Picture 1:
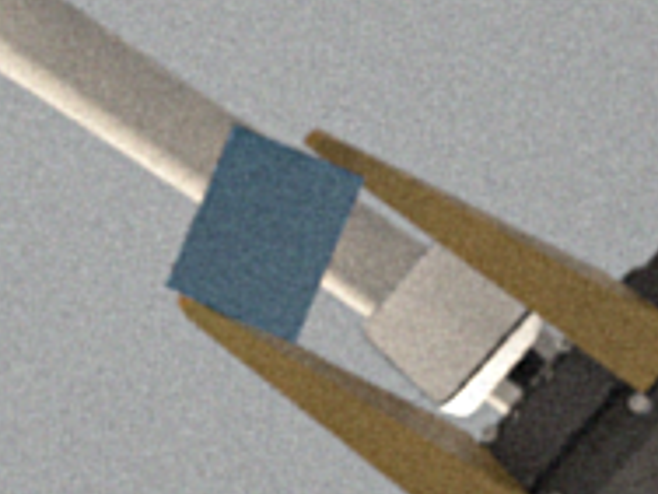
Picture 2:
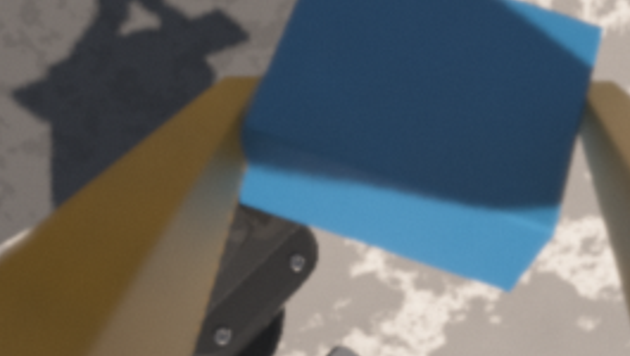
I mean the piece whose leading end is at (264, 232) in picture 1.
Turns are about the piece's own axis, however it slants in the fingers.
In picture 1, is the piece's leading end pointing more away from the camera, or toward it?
toward
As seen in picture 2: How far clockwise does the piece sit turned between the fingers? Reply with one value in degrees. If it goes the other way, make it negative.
+16
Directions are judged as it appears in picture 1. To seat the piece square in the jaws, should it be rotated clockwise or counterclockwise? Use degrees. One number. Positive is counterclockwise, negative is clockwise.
-16
